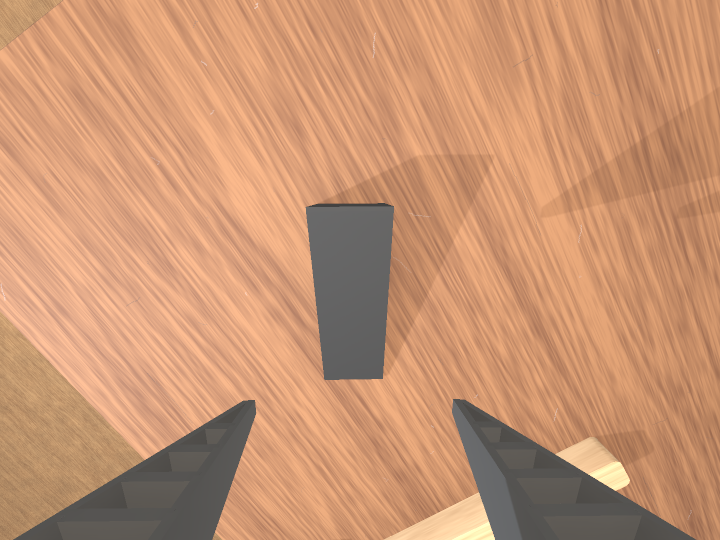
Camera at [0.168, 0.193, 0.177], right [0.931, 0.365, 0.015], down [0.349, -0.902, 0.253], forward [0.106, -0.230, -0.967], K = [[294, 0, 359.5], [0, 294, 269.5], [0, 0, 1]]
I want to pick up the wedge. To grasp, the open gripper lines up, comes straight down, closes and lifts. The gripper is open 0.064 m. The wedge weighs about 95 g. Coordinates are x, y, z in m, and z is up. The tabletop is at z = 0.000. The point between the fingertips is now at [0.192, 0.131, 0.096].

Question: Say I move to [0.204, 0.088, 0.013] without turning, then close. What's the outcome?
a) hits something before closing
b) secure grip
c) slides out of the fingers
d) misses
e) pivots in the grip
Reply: d

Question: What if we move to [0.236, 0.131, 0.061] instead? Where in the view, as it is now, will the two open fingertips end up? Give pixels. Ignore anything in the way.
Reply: [375, 382] and [514, 381]

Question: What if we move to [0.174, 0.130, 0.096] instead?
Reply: [199, 391] and [400, 391]
